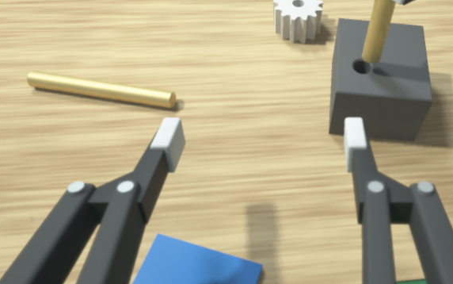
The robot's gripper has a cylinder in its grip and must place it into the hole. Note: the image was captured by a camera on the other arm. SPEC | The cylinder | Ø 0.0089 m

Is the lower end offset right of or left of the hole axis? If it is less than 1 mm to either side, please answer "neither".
right
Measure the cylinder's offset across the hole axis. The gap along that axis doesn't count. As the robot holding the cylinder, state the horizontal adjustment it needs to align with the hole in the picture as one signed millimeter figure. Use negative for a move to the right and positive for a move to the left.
+3 mm
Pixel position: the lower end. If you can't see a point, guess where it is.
[371, 57]
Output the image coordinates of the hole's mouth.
[362, 66]
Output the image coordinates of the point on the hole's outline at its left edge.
[353, 64]
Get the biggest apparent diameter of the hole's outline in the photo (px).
19 px
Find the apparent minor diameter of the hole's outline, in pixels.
13 px
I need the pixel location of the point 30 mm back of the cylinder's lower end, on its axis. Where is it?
[383, 7]
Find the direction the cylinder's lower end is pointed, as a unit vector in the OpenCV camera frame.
[-0.07, 0.59, 0.81]
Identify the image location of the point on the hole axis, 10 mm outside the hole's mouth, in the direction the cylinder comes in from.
[366, 51]
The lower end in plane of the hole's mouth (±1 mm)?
no
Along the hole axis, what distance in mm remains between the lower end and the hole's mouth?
7 mm
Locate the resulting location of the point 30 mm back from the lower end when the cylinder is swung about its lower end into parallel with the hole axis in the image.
[383, 7]
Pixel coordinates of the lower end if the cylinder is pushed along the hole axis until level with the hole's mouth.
[368, 67]
